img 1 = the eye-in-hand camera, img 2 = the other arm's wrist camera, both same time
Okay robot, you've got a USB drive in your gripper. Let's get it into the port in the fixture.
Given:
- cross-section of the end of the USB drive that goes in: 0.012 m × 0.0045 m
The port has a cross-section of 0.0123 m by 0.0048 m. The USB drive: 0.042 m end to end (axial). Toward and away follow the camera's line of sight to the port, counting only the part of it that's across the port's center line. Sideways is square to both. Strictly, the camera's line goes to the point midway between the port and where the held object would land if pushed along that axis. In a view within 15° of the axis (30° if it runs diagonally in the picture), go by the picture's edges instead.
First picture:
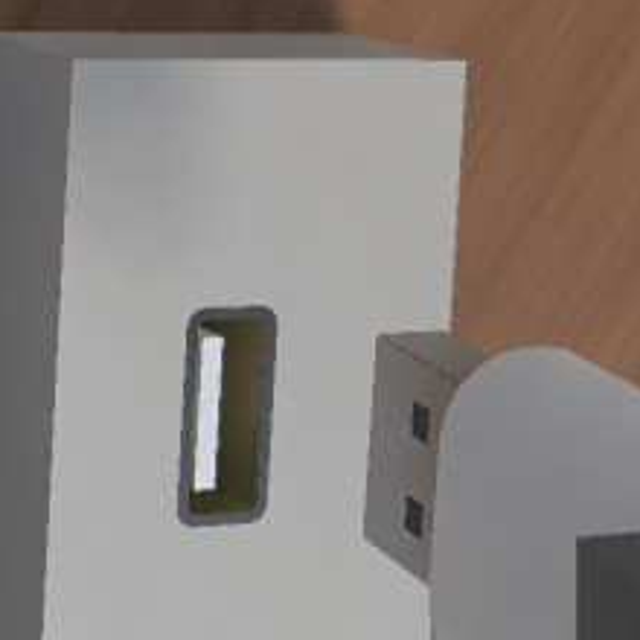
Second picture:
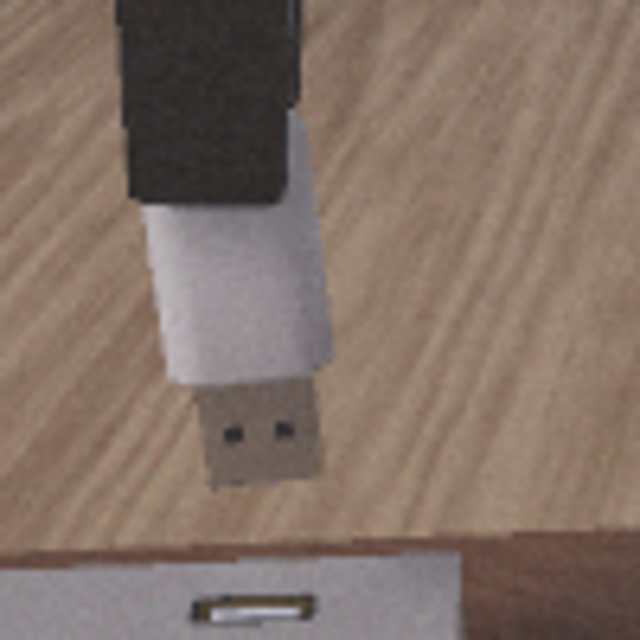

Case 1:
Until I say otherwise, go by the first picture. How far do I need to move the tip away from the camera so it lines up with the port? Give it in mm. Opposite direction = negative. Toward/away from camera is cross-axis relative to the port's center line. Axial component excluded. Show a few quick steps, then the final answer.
The first picture: tip at x=403, y=433, port at x=227, y=416
The second picture: tip at x=267, y=475, port at x=253, y=609
Let g be the gap along the axis, d the offset away from the first picture's camera, and s the offset downward in the first picture
s ≈ -3.8 mm
In the first picture it looks 9.1 mm out along the axis: 0.53 g + 0.85 d + 0.02 s = 9.1
In the second picture it looks 13.7 mm out along the axis: 0.89 g - 0.37 d + 0.26 s = 13.7
Solving: g = 16.7 mm, d = 0.4 mm
So: -0.4
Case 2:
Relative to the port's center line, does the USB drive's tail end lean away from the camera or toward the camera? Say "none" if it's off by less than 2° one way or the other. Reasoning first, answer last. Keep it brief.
Tip at x=403, y=433
10 mm back along its center line: x=495, y=494
If it were straight, that would be at x=504, y=483
The difference has a component of 3.6 px toward the camera
At about 15.64 px/mm, that's 3.6 / 15.64 = 0.2 mm
Its tail end leans asin(0.2 / 10) = 1° that way, so its tip points away from the camera
So: none
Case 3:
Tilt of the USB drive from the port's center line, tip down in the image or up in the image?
up
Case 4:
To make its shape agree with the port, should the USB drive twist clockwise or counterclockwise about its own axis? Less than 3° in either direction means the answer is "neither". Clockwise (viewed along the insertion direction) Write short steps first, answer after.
Across its tip, its midline runs from x=395, y=535 to x=410, y=330
Matched to the port, that would run from x=393, y=536 to x=412, y=330
So it's rolled about 1° counterclockwise
So: neither
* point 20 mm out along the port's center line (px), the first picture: x=399, y=509
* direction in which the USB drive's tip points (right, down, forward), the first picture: [-0.31, -0.14, 0.94]
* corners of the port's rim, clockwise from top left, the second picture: x=199, y=601, x=311, y=596, x=308, y=617, x=195, y=621
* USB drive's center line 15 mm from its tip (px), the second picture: x=248, y=340
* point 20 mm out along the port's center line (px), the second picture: x=236, y=439
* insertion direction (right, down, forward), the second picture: [0.02, 0.90, 0.44]
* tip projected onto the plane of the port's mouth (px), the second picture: x=281, y=617
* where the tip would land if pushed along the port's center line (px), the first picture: x=259, y=364
